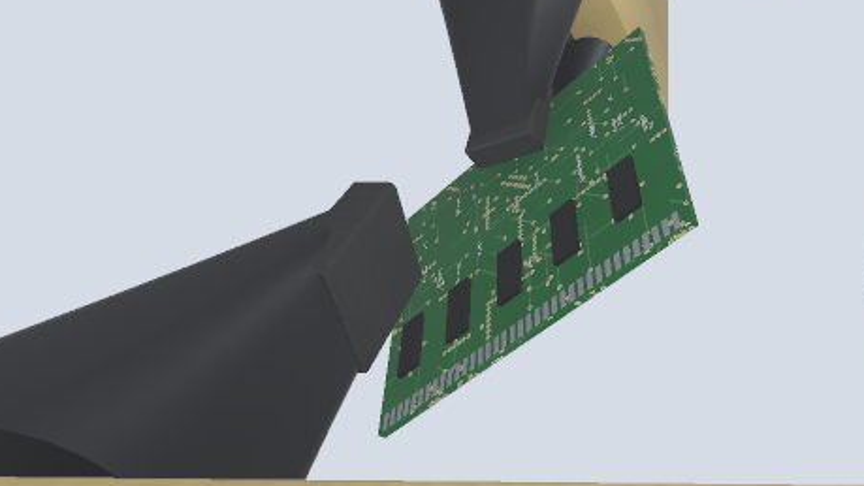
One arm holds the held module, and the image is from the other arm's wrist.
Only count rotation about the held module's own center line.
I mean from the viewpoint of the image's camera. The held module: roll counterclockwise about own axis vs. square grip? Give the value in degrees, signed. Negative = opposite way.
16
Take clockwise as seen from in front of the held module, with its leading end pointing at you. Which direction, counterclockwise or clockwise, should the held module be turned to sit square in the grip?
clockwise
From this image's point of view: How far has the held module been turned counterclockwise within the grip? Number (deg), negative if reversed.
16
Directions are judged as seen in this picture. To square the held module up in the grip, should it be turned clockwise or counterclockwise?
clockwise
